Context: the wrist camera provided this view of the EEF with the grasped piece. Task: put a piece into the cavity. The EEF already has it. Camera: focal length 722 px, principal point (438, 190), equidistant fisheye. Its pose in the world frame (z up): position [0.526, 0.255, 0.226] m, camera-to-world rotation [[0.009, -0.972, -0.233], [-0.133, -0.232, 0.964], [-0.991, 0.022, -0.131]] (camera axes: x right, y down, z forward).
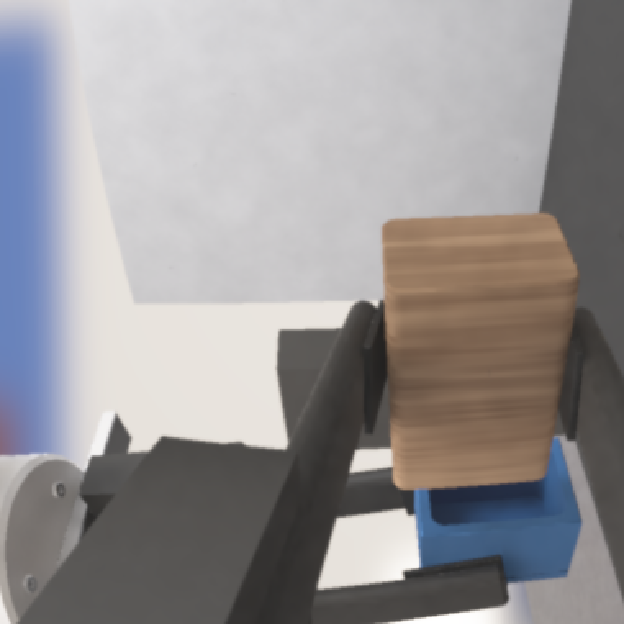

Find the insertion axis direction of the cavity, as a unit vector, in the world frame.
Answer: [-0.96, 0.28, -0.04]

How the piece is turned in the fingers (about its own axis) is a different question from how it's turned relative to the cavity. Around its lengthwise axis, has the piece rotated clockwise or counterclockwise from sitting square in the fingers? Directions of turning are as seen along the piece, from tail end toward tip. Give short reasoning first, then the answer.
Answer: Across its tip, its midline runs from (393, 451) to (537, 441)
Square in the fingers, that would run from (394, 444) to (538, 449)
So it's rolled about 8° counterclockwise
Final answer: counterclockwise

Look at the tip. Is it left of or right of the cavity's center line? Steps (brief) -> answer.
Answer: Tip at (466, 447), cavity at (494, 484)
Gap along the axis ≈ 23.7 mm
Pushed straight in, it lands at (462, 509)
Its miss has a component of 29.8 px left
Scale that way ≈ 4.12 px/mm
Offset = 29.8 / 4.12 = 7.2 mm
Final answer: left

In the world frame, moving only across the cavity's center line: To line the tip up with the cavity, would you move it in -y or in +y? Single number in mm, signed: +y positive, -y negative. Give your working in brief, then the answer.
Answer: Move right ≈ 7.2 mm, along [-0.03, -0.23, -0.97]
Move away from the camera ≈ 8.3 mm, along [0.28, 0.93, -0.23]
y: 7.2 × -0.23 + 8.3 × 0.93 = 6.1 mm
Final answer: 6.1

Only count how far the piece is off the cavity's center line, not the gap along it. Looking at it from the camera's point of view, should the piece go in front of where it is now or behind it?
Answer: behind

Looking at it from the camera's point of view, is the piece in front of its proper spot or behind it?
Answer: front

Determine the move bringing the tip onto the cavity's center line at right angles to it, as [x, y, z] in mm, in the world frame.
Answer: [2.1, 6.0, -8.9]

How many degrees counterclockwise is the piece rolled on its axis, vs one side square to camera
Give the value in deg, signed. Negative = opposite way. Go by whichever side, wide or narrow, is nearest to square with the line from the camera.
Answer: 9

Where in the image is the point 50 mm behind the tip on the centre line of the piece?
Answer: (476, 261)

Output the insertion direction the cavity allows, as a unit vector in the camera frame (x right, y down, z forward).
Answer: [-0.01, 0.87, 0.50]

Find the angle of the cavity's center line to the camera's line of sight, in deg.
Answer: 37 degrees

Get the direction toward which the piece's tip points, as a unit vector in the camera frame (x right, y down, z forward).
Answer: [-0.01, 0.87, 0.50]

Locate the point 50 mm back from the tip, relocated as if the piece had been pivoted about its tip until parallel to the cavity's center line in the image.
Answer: (476, 260)

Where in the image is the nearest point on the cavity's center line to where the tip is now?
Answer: (501, 422)
